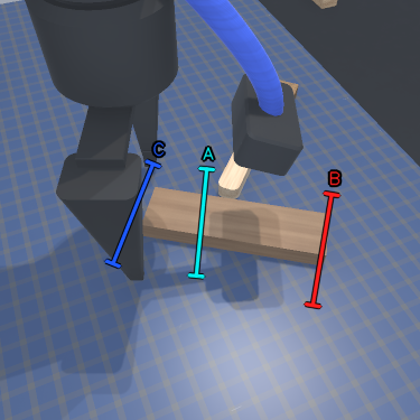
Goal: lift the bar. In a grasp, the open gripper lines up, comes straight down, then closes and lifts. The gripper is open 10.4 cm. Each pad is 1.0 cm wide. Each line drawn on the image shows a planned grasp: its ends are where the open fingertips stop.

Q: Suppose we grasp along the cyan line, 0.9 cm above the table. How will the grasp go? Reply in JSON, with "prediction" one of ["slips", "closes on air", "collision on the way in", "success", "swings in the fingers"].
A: {"prediction": "success"}
